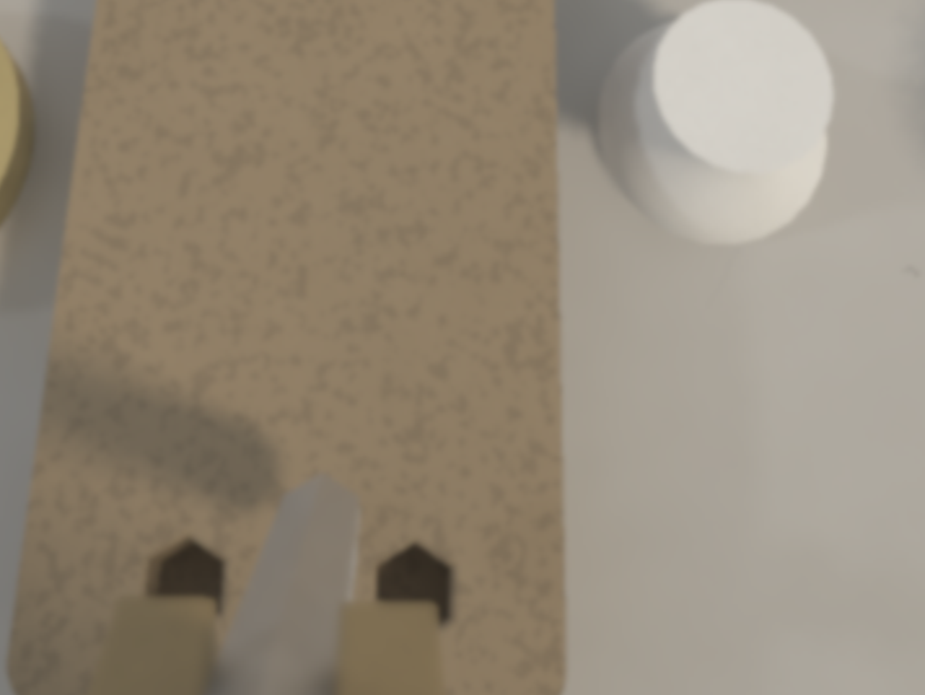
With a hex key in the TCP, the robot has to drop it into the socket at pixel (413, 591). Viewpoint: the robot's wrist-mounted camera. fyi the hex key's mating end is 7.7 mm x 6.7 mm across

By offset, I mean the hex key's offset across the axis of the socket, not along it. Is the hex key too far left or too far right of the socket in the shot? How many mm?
Left, 8.3 mm
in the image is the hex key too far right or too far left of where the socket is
too far left
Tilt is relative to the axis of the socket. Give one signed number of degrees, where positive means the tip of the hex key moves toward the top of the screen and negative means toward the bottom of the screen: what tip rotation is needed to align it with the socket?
-11.7
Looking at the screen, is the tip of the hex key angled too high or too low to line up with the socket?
Too high
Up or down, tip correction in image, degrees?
Down 11.7°
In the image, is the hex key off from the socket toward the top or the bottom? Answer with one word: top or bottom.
top
